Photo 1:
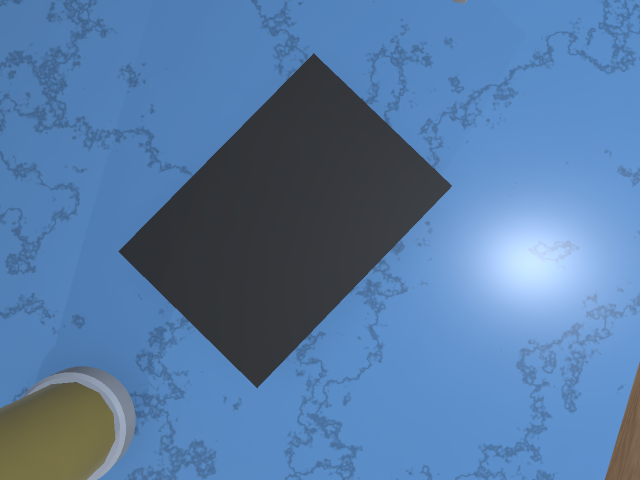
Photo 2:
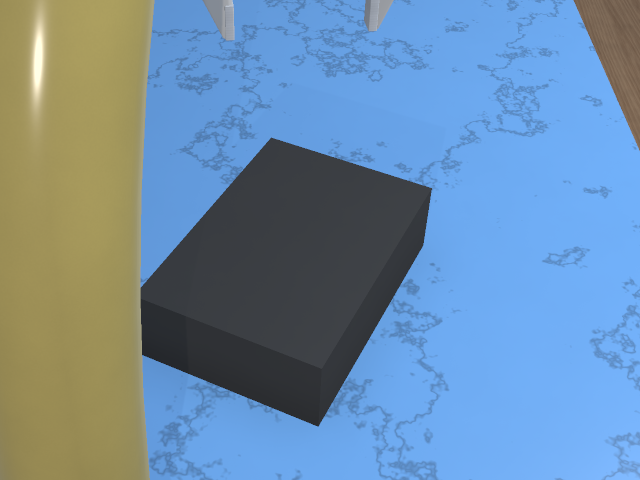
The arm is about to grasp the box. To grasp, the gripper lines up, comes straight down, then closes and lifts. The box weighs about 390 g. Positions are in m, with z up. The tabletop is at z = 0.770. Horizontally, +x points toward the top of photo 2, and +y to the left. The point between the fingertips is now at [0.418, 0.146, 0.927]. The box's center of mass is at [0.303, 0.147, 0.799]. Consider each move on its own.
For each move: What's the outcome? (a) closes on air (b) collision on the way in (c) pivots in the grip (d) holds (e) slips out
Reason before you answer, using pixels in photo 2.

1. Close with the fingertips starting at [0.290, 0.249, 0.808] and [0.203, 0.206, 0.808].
Open fingertips: [146, 268] and [196, 365]
Their height above the table: 0.038 m
Way in: clear.
The fingers overlap it by 0.020 m from their tips.
They meet a corner or a slope.
That's too steep for friction to hold.
Answer: e

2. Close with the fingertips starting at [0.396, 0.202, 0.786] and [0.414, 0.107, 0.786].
Open fingertips: [225, 196] and [343, 186]
Their height above the table: 0.016 m
Way in: clear.
The fingers overlap it by 0.042 m from their tips.
They meet a corner or a slope.
That's too steep for friction to hold.
Answer: e
